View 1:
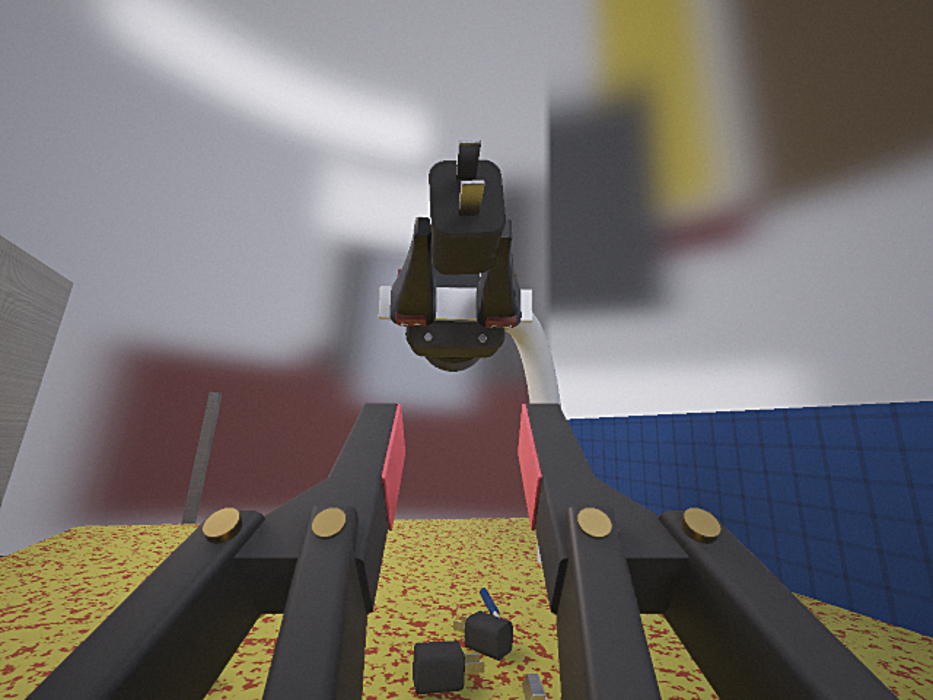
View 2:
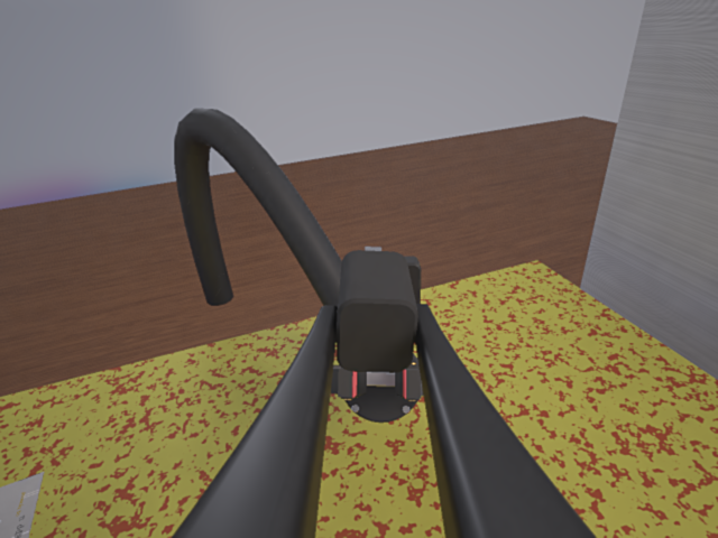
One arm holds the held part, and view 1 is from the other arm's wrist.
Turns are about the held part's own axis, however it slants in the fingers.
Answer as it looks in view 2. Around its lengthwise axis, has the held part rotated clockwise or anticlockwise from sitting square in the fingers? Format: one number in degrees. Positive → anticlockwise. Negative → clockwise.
-4.6
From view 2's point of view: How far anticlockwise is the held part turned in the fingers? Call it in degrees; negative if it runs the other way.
-4.6
